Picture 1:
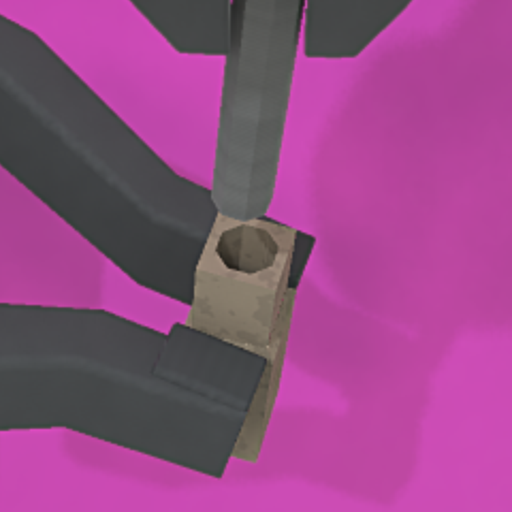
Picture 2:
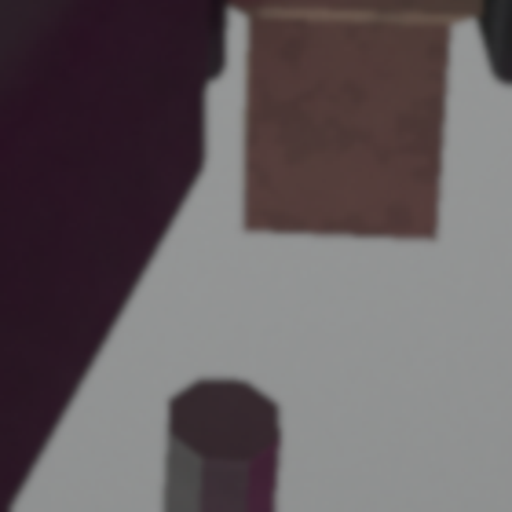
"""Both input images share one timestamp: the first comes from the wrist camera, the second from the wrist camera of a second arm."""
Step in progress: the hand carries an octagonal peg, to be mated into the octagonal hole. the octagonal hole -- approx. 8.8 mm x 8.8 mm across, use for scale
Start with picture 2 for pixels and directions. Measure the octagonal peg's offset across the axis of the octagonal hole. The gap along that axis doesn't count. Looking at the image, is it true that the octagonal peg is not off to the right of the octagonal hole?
Yes
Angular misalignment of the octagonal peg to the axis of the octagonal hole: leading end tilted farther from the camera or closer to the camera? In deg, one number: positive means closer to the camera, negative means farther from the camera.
1.0
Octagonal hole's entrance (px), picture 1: (247, 248)
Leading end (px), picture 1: (242, 197)
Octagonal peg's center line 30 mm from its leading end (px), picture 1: (264, 33)
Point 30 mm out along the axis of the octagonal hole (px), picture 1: (265, 104)
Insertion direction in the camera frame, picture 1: [-0.12, 0.68, 0.73]
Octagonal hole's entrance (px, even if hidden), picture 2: (335, 180)
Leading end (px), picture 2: (224, 418)
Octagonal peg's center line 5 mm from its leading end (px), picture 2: (220, 476)
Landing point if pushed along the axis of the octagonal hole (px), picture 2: (231, 178)
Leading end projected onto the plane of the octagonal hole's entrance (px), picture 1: (232, 283)
